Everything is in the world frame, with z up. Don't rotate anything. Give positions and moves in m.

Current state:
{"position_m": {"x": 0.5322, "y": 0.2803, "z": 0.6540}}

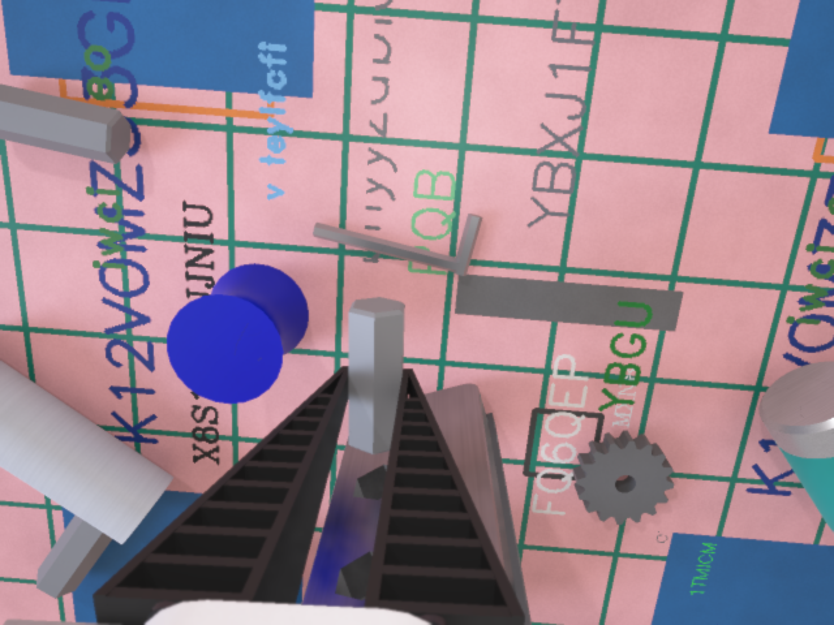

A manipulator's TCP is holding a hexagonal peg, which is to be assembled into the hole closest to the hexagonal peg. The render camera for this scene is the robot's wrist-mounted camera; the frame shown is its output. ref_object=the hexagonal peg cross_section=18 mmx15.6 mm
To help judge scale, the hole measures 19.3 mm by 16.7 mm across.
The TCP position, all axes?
{"x": 0.5322, "y": 0.2803, "z": 0.6540}
